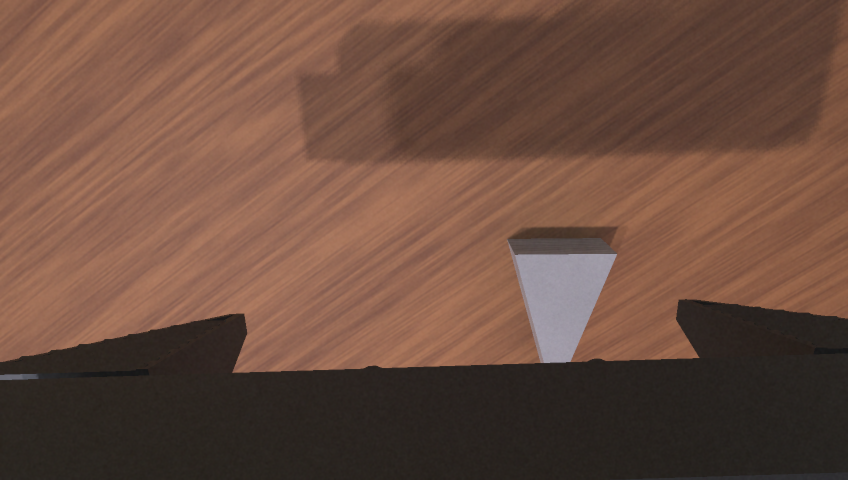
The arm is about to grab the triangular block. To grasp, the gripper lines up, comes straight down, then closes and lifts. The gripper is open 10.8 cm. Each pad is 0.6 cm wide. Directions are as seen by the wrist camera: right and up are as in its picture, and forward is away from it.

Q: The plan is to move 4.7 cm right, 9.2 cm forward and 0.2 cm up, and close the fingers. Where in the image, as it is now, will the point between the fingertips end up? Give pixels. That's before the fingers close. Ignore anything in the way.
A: [556, 279]

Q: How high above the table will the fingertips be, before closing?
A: 0.7 cm

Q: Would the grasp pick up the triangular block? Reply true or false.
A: true

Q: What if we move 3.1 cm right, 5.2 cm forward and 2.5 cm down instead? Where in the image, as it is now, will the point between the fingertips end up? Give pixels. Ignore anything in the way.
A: [539, 367]

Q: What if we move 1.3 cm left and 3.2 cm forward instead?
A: [411, 301]

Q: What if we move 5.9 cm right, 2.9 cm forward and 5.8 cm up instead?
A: [646, 113]

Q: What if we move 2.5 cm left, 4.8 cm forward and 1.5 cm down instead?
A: [377, 339]

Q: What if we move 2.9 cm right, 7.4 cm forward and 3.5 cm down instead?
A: [522, 378]

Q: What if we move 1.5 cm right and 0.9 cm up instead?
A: [522, 279]

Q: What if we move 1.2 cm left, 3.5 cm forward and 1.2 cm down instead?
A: [414, 339]

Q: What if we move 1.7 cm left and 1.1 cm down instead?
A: [391, 358]
